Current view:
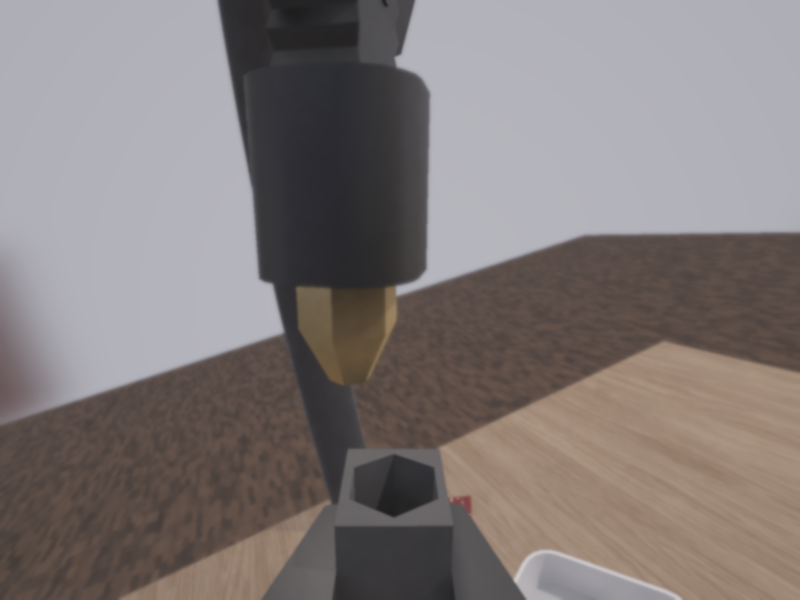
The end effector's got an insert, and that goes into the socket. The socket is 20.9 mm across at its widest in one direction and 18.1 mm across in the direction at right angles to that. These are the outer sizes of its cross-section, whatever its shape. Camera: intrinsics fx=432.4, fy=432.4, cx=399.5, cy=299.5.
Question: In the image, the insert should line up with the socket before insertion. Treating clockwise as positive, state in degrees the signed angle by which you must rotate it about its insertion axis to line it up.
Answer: -12°
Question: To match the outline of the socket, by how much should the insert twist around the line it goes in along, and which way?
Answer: Anticlockwise, 12°.
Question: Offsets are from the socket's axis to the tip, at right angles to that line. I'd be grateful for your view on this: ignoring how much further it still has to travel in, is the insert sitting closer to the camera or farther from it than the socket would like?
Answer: farther
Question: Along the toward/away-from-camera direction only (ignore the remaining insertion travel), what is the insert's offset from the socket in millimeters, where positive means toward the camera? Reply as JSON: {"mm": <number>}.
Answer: {"mm": -6.1}
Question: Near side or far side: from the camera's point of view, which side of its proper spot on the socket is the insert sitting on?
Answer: Far side
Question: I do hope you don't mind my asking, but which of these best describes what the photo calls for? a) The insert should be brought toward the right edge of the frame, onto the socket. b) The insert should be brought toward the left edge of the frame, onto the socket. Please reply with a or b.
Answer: a
